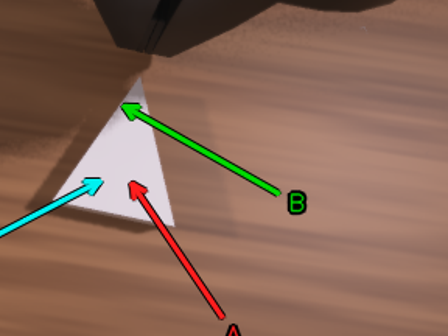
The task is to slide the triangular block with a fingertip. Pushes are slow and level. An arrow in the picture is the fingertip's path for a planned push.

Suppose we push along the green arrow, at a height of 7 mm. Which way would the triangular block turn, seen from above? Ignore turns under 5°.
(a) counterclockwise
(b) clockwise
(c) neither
a
